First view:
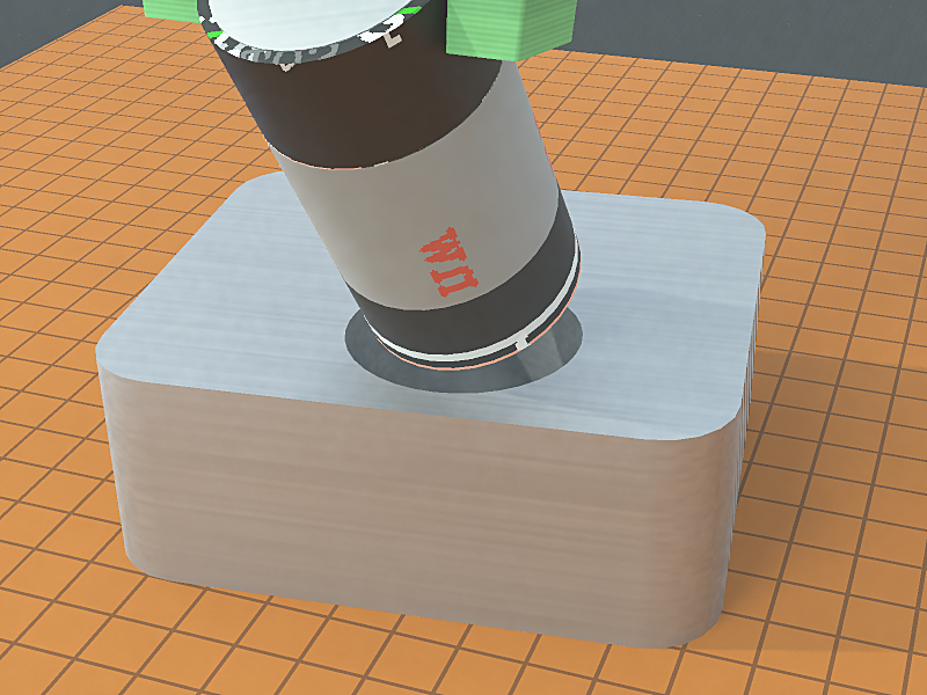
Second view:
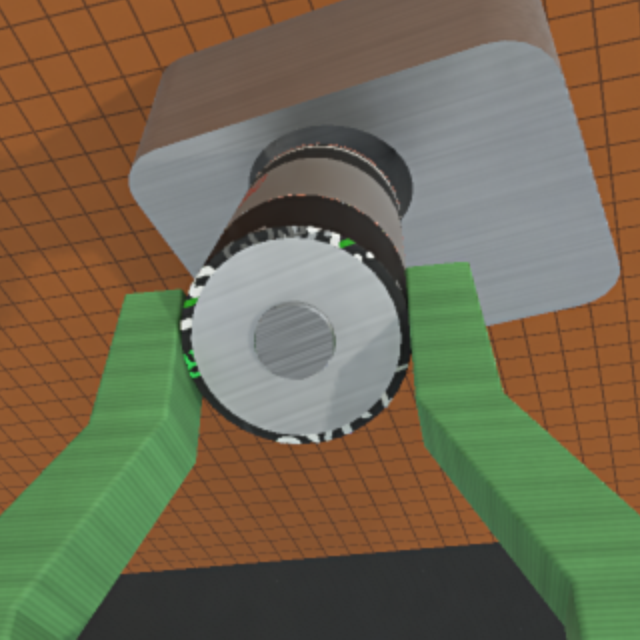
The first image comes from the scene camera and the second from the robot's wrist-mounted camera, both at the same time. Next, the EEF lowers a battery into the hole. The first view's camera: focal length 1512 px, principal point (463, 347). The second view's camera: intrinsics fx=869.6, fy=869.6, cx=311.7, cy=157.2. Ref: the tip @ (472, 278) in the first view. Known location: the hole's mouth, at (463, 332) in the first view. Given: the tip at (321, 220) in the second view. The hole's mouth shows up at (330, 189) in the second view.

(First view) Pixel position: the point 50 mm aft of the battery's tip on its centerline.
(359, 28)
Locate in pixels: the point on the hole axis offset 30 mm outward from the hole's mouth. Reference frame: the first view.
(460, 144)
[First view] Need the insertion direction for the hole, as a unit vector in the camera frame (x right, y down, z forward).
[0.01, 0.87, 0.49]
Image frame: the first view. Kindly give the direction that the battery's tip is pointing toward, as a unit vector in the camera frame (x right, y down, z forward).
[0.28, 0.57, 0.77]
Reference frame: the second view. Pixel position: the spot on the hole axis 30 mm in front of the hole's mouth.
(324, 295)
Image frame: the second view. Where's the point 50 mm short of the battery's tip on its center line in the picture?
(301, 309)
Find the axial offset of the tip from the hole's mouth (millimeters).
9.3 mm
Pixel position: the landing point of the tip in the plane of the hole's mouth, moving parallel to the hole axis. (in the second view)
(323, 190)
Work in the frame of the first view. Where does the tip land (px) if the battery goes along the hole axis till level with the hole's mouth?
(472, 334)
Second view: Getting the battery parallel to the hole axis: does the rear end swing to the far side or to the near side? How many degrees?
Far side, 28°
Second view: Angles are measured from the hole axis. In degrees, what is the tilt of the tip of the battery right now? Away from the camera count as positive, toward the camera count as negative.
+28°
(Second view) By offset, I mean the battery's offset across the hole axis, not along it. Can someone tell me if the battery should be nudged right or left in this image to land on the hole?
It should be nudged right.
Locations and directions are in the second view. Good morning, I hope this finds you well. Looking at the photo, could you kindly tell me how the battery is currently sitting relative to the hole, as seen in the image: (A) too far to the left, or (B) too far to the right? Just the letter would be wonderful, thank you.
A
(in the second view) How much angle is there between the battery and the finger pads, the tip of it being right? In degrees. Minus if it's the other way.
-2
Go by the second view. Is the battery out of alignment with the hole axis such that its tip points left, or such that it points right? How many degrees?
Right, 2°
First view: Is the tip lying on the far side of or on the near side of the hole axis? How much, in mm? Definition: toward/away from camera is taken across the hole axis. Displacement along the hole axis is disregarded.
Near side, 0.7 mm
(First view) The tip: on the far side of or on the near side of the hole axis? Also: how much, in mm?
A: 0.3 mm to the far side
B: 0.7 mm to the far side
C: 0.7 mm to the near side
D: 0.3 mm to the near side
C
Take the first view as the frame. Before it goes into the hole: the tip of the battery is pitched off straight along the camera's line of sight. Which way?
Away from the lens
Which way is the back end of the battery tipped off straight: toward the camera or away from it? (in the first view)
The back end is tipped toward the camera.
